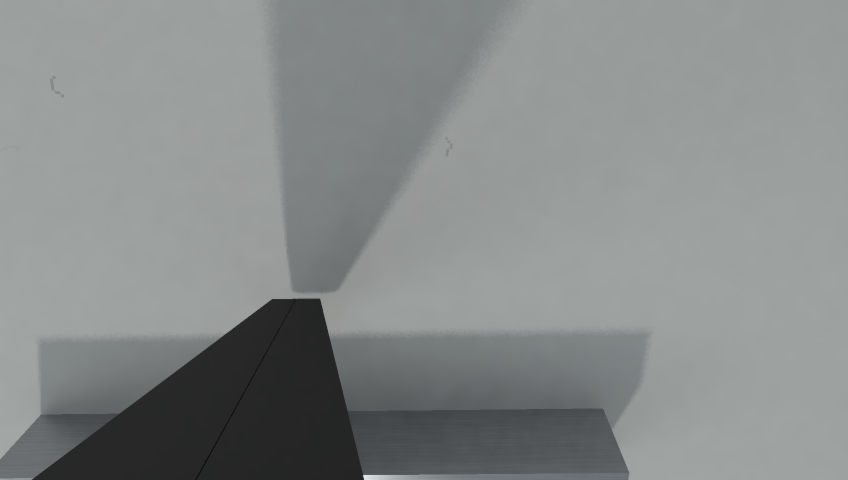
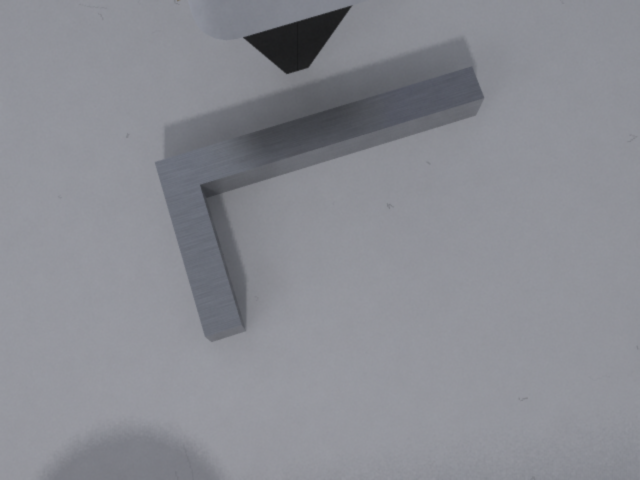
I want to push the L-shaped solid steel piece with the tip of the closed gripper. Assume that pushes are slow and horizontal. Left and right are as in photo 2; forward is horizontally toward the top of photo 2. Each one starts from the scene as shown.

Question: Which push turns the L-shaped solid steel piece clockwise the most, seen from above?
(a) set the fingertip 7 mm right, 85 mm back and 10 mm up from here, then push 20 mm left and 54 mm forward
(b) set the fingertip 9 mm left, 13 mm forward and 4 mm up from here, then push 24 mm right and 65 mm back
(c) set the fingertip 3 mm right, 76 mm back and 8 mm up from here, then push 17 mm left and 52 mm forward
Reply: (b)

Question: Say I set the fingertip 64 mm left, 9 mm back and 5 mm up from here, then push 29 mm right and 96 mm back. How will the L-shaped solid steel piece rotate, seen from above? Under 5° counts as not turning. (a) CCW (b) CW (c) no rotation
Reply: a

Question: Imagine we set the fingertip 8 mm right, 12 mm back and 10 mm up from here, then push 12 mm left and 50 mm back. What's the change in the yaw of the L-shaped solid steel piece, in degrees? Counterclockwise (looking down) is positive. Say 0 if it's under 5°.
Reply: 0
